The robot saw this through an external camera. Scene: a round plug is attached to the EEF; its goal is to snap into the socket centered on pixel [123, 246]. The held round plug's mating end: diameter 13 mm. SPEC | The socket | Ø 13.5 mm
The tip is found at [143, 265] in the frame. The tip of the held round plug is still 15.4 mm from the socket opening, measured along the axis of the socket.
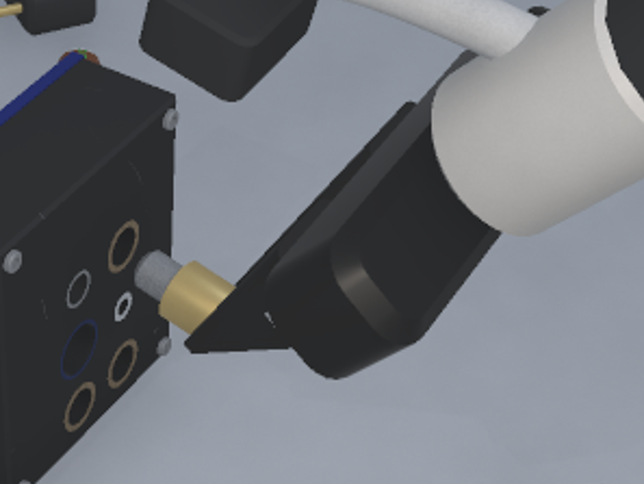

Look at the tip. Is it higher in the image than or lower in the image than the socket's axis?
lower
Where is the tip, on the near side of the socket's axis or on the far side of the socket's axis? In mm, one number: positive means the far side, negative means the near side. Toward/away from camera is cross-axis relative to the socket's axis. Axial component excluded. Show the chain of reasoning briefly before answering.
Tip at [143, 265], socket at [123, 246]
Gap along the axis ≈ 15.4 mm
Pushed straight in, it lands at [102, 247]
Its miss has a component of 19.4 px to the near side
Scale that way ≈ 1.38 px/mm
Offset = 19.4 / 1.38 = 14.1 mm
So: -14.1
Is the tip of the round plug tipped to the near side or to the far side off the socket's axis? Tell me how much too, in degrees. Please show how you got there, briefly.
If it were straight, the round plug would be seen about 65° from end-on
It's seen about 69° from end-on
Its tail end leans 69 - 65 = 4° to the far side, so its tip points to the near side
So: 4° to the near side
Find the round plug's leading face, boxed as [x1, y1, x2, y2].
[134, 252, 152, 278]
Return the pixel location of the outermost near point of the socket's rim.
[115, 242]
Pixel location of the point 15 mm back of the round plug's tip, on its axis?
[181, 290]
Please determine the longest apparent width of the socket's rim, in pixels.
42
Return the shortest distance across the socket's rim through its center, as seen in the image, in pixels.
18
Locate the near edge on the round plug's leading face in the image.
[138, 263]
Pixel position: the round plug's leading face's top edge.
[151, 252]
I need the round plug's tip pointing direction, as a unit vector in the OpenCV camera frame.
[-0.78, -0.55, 0.31]
